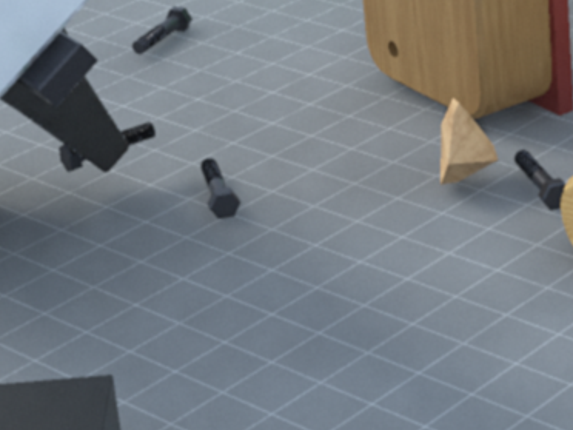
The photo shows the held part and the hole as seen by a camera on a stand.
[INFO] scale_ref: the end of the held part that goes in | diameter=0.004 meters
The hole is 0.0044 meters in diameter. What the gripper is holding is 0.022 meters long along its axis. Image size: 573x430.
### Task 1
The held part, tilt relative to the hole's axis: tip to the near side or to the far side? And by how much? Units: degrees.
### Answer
0°
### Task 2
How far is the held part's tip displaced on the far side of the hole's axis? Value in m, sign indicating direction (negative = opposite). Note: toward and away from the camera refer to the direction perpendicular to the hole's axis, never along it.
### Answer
0.0007
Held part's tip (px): [151, 129]
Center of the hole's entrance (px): [393, 49]
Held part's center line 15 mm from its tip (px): [93, 149]
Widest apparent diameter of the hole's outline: 18 px
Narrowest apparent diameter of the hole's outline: 9 px
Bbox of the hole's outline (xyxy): [388, 40, 398, 57]
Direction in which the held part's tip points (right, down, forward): [0.81, -0.27, 0.52]
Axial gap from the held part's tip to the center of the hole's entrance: 0.0671 m
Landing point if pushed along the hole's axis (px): [391, 48]
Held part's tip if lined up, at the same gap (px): [153, 130]
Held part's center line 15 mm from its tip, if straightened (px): [93, 149]
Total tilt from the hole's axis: 0°
